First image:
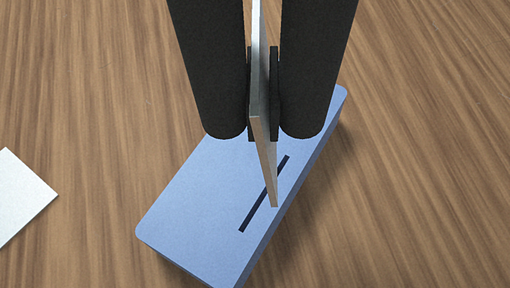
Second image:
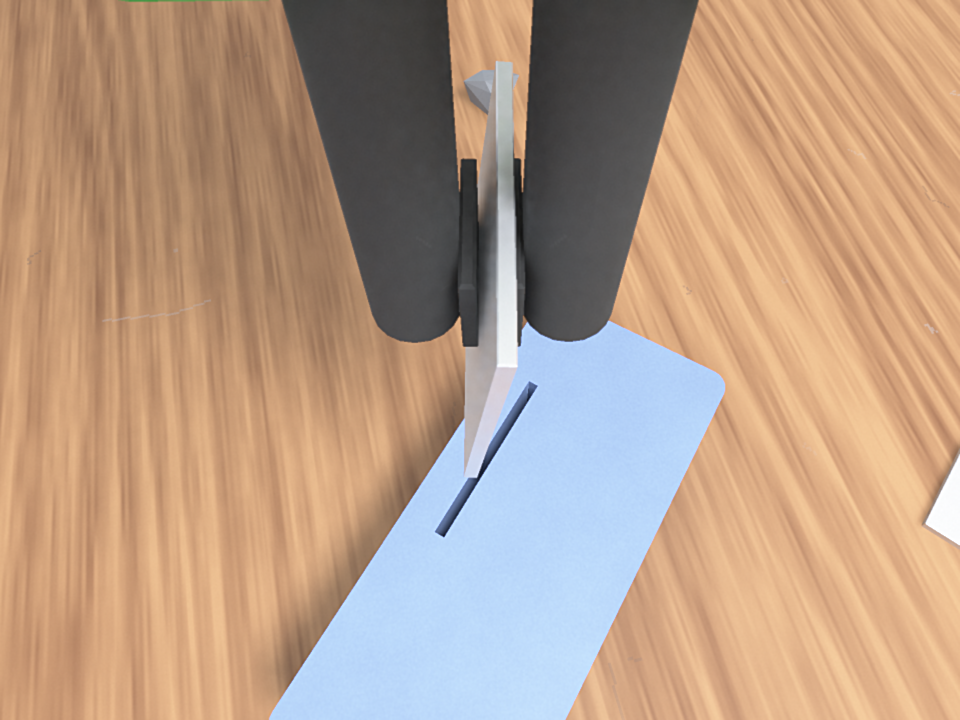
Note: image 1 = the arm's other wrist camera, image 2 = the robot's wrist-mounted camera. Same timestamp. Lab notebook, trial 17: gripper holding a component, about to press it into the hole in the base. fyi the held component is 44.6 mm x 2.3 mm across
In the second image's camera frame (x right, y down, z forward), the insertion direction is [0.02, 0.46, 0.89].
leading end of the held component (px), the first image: x=273, y=150
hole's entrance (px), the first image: x=265, y=191
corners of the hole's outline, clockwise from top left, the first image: x=285, y=154, x=290, y=156, x=242, y=232, x=237, y=230
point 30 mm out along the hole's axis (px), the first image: x=265, y=165
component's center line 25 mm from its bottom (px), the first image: x=266, y=108
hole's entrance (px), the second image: x=488, y=455
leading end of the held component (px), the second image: x=471, y=360
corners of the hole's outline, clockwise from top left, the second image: x=528, y=381, x=538, y=385, x=444, y=537, x=434, y=531
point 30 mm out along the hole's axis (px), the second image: x=487, y=405
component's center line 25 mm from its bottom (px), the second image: x=484, y=297
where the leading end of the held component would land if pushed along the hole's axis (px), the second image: x=476, y=448
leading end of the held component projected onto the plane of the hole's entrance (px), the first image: x=271, y=195
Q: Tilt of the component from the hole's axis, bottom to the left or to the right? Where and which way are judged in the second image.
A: left
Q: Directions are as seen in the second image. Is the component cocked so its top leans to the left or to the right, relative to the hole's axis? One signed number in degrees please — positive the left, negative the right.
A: -6
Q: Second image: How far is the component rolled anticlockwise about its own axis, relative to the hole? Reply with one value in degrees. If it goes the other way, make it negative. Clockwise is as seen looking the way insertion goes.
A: 31
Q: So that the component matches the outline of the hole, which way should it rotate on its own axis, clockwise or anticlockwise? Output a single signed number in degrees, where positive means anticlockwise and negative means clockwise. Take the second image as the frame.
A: -31
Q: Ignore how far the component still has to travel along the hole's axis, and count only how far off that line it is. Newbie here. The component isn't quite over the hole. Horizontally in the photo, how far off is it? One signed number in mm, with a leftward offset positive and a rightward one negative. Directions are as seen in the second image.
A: +2.9 mm
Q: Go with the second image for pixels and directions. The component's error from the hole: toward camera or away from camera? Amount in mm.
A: Away from camera, 1.9 mm.
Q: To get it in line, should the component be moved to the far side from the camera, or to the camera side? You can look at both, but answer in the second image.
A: To the camera side, 1.9 mm.
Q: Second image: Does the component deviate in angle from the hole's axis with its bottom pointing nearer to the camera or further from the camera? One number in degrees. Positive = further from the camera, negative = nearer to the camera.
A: 5
